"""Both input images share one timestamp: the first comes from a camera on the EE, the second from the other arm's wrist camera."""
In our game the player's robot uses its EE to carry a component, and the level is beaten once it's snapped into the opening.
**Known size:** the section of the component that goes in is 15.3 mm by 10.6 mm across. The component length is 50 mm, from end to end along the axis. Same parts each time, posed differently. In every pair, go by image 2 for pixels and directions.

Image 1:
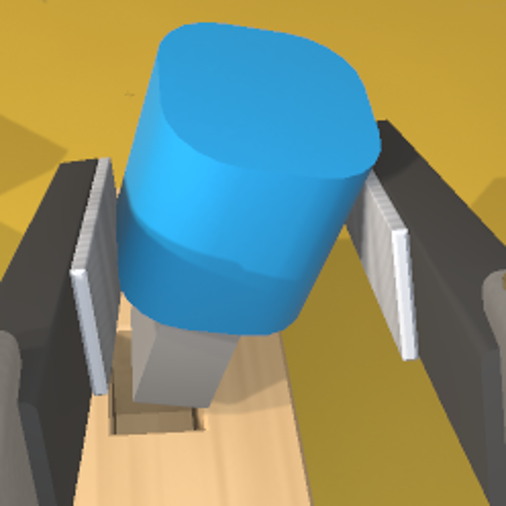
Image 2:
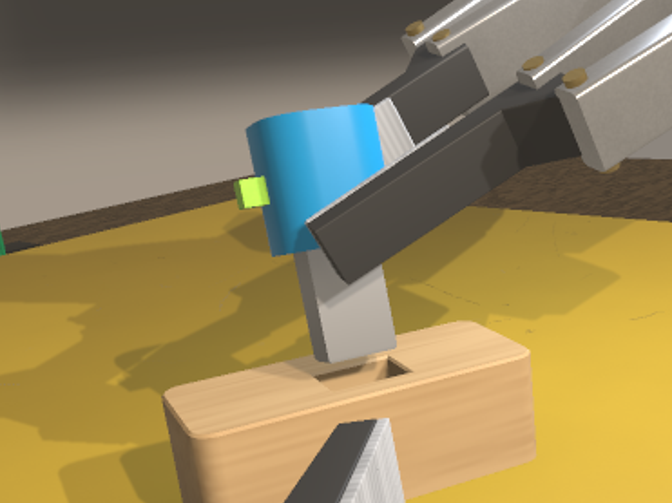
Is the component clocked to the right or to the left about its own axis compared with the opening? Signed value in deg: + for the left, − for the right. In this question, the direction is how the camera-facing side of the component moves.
1
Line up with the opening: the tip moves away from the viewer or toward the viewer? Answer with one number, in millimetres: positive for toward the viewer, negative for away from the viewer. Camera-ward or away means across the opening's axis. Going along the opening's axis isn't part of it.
1.6
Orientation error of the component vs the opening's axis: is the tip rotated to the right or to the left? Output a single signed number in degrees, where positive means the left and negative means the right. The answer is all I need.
-4
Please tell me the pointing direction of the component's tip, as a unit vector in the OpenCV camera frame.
[0.17, 0.97, 0.15]

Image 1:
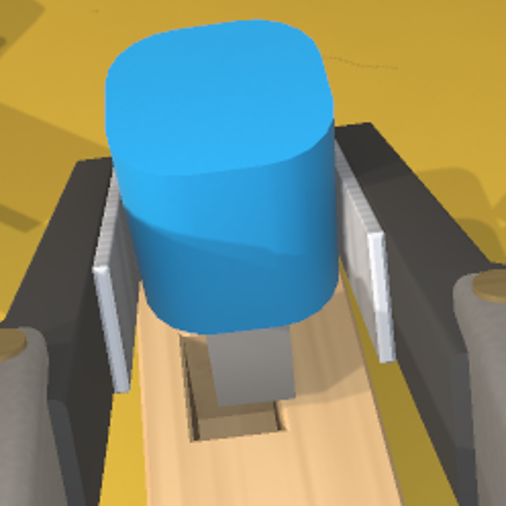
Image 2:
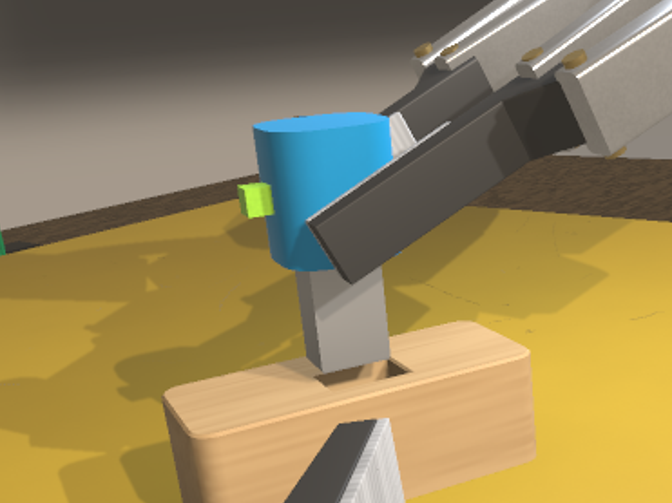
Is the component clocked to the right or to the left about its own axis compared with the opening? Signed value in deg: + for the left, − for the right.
1
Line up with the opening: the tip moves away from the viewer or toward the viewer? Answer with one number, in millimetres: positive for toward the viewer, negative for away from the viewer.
2.6
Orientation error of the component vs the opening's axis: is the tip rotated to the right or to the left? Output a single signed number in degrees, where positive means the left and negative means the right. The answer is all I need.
1
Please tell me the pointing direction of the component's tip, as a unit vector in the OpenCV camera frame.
[0.06, 0.93, 0.36]

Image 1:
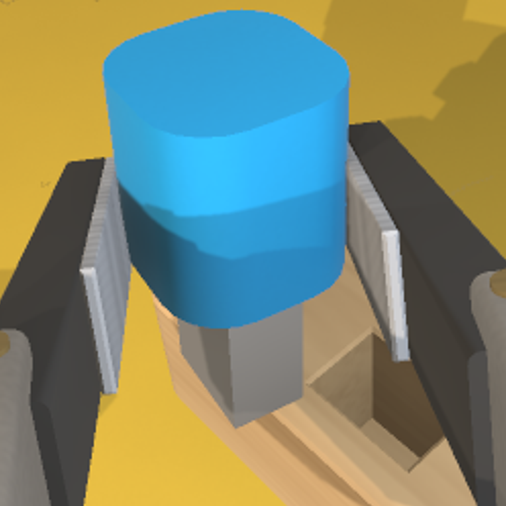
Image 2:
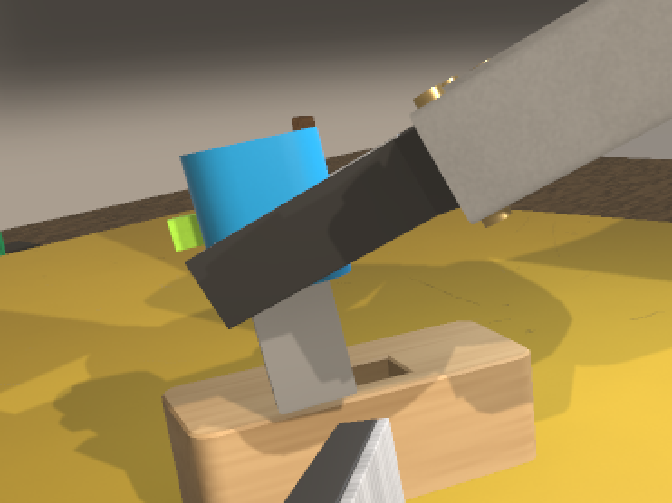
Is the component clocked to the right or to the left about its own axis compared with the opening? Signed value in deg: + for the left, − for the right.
11
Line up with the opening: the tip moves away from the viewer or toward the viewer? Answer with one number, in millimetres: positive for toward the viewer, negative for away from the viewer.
-17.6
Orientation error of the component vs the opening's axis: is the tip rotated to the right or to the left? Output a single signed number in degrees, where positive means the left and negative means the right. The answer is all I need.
-7
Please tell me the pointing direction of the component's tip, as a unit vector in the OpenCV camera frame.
[0.20, 0.94, 0.27]

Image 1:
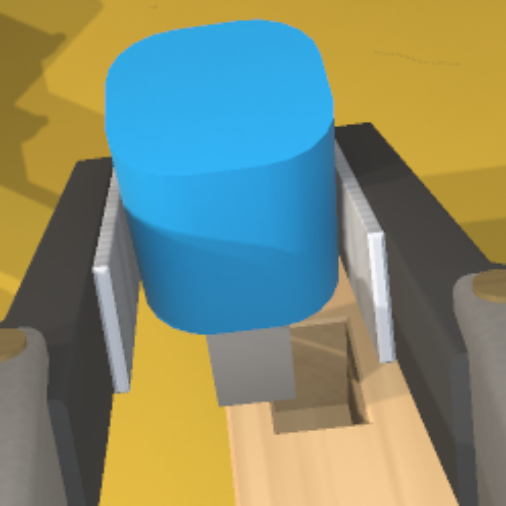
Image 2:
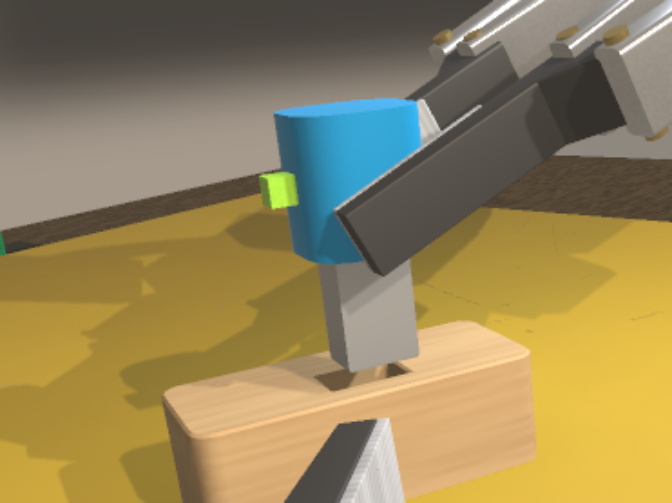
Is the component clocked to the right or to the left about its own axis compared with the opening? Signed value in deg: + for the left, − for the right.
0
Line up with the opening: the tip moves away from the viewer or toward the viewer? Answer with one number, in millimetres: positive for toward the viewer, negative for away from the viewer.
-8.1
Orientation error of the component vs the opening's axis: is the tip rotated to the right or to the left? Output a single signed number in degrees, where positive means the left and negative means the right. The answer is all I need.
0
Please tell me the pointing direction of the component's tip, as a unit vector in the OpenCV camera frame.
[0.07, 0.93, 0.35]

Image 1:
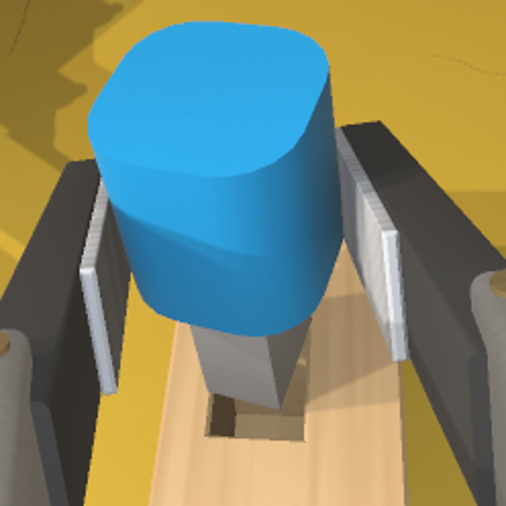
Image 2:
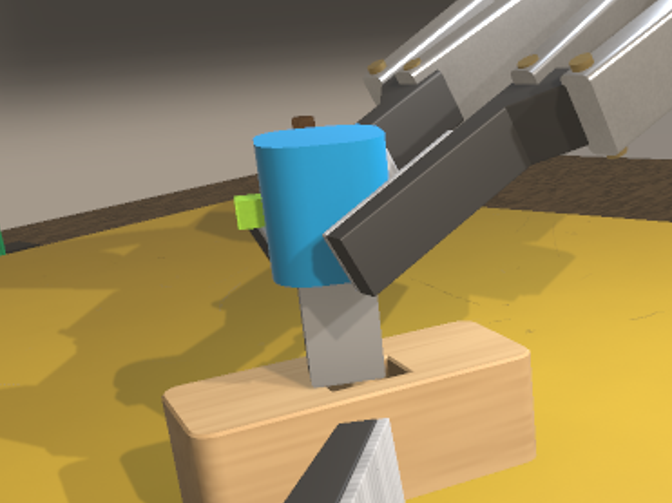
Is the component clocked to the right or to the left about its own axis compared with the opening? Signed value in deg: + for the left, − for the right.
15
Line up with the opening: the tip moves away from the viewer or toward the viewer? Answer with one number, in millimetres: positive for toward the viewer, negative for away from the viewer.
-1.0
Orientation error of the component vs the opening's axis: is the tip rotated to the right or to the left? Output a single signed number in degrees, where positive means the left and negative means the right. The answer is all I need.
1
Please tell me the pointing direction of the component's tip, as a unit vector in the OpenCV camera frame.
[0.06, 0.93, 0.38]
